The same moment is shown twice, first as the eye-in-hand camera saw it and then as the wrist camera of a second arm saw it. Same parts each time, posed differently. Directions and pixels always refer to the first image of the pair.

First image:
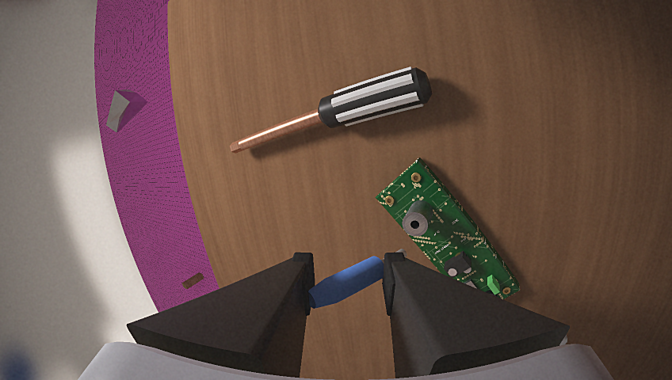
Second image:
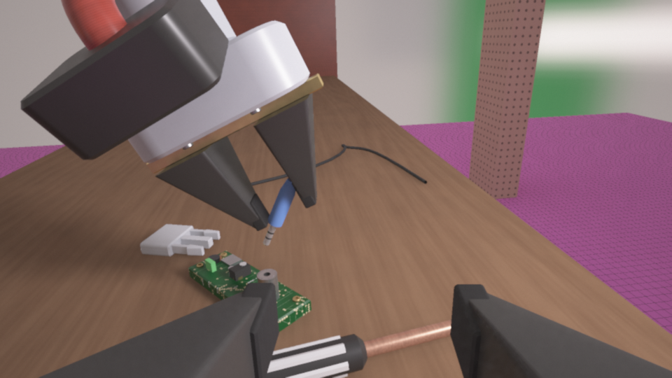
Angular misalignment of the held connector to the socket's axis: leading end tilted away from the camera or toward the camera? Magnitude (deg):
toward, 7.9 deg
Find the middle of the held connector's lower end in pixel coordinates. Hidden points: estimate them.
[403, 252]
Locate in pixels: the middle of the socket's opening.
[414, 224]
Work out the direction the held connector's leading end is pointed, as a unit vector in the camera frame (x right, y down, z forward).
[0.79, -0.20, 0.58]

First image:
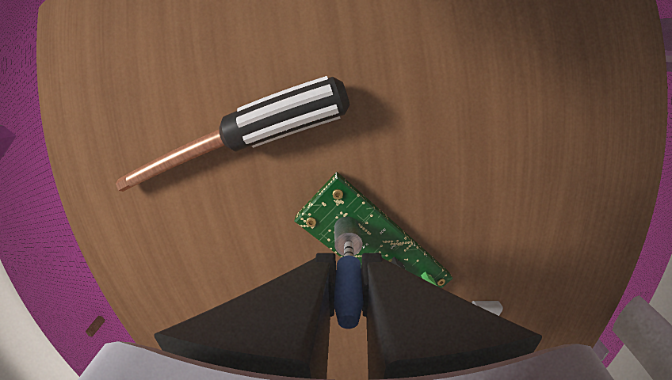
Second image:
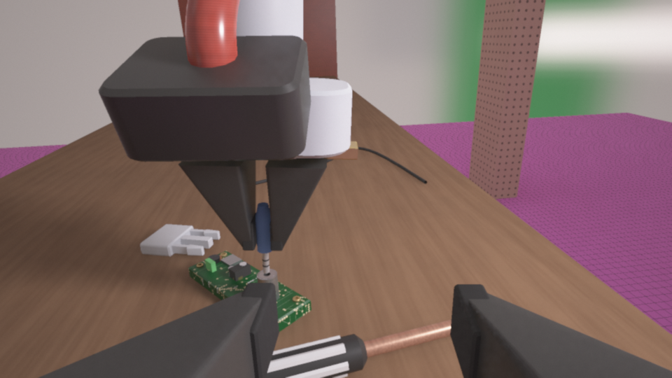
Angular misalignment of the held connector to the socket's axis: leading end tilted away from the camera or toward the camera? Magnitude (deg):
away, 0.5 deg
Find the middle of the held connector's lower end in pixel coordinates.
[348, 244]
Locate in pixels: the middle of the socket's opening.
[348, 244]
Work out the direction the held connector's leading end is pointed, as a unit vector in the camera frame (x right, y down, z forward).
[0.04, -0.32, 0.95]

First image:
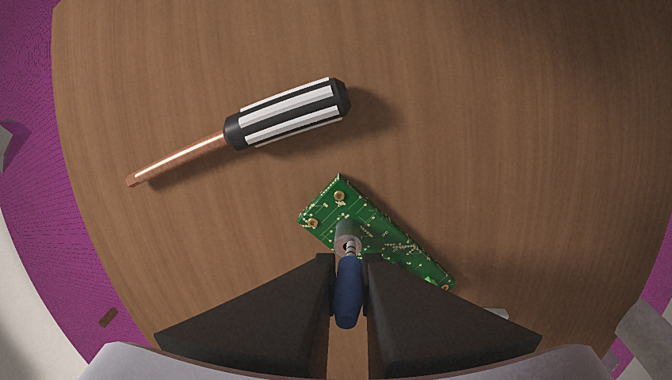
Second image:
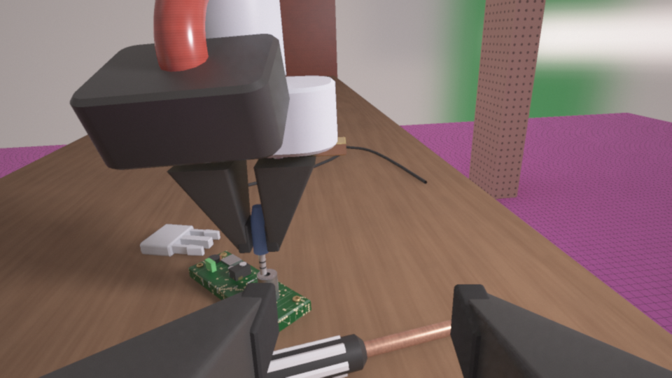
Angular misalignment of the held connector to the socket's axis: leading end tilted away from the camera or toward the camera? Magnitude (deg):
toward, 0.4 deg
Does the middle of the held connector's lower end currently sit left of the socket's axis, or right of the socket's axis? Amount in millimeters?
right, 1.4 mm
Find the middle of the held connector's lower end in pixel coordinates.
[351, 244]
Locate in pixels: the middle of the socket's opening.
[347, 246]
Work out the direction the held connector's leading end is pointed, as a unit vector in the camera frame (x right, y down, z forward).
[0.08, -0.33, 0.94]

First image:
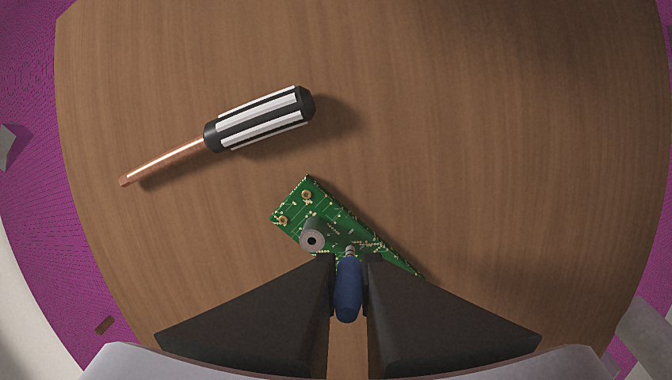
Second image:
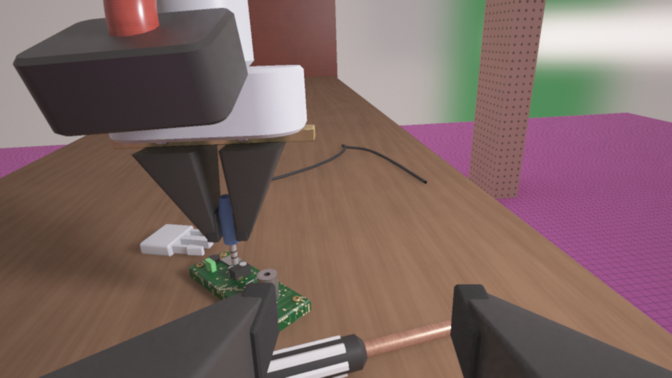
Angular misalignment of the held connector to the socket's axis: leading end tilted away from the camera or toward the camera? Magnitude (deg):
away, 3.5 deg
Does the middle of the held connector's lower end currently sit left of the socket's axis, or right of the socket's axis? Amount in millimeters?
right, 15.6 mm
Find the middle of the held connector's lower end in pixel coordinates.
[350, 249]
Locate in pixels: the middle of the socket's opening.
[311, 241]
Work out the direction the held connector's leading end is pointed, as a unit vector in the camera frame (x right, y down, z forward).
[0.07, -0.22, 0.97]
